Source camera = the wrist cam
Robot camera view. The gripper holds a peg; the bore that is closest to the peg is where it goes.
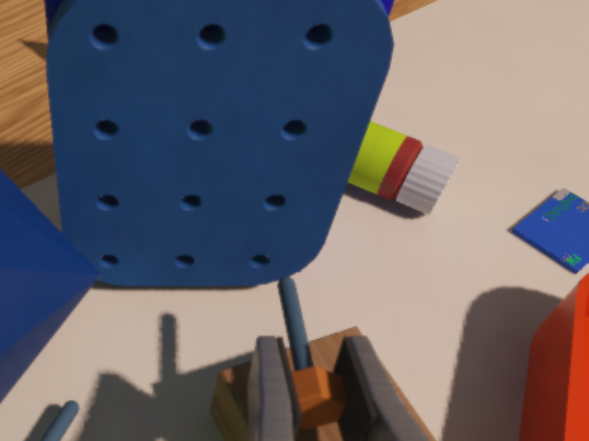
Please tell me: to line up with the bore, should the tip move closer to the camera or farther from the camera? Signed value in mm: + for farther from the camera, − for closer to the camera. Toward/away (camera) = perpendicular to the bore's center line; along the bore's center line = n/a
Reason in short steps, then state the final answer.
Tip at (285, 278), bore at (274, 202)
Gap along the axis ≈ 22.0 mm
Pushed straight in, it lands at (273, 216)
Its miss has a component of 12.7 px farther from the camera
Scale that way ≈ 2.5 px/mm
Offset = 12.7 / 2.5 = 5.1 mm
=> -5.1
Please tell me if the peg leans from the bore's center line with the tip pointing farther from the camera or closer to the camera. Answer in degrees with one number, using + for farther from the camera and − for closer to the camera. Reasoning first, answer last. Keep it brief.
Tip at (285, 278)
30 mm back along its center line: (305, 376)
If it were straight, that would be at (303, 380)
The difference has a component of 3.6 px closer to the camera
At about 2.11 px/mm, that's 3.6 / 2.11 = 1.7 mm
Its tail end leans asin(1.7 / 30) = 3° that way, so its tip points farther from the camera
=> 3
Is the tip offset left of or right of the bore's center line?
Left
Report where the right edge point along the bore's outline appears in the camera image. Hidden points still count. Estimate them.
(284, 200)
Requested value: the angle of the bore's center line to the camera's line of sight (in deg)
47
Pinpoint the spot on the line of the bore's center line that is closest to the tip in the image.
(286, 266)
